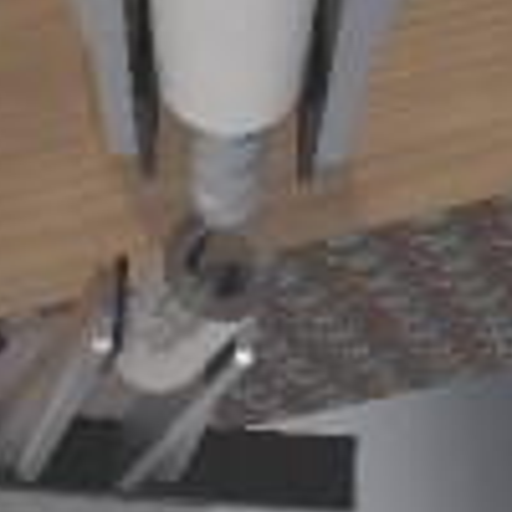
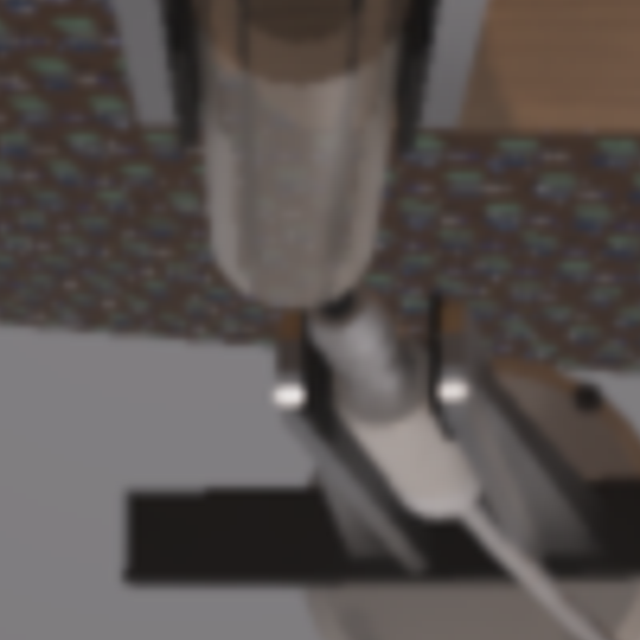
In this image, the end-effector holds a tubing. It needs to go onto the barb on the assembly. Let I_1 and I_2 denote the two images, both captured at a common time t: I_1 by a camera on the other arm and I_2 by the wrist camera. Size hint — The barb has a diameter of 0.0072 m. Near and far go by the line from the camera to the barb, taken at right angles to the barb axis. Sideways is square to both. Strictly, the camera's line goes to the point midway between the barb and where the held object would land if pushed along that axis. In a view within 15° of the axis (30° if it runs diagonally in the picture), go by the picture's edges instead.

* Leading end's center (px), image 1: [222, 263]
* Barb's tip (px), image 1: [224, 198]
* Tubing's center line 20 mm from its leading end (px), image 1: [187, 305]
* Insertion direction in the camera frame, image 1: [0.00, -0.37, -0.93]
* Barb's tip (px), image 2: [335, 299]
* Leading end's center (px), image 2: [293, 231]
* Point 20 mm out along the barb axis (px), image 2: [293, 231]
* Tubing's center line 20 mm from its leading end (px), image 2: [296, 132]
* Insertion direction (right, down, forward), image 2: [0.23, 0.35, 0.91]
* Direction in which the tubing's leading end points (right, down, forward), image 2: [0.04, 0.39, 0.92]
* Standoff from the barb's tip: 20 mm
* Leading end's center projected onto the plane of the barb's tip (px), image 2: [335, 300]
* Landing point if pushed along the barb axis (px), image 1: [224, 199]
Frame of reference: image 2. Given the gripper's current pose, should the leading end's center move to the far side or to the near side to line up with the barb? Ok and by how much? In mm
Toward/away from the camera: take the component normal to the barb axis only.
0 mm
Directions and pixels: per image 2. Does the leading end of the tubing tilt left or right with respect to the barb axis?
Left
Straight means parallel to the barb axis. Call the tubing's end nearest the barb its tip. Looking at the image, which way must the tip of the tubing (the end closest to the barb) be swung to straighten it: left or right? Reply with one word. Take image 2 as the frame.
right
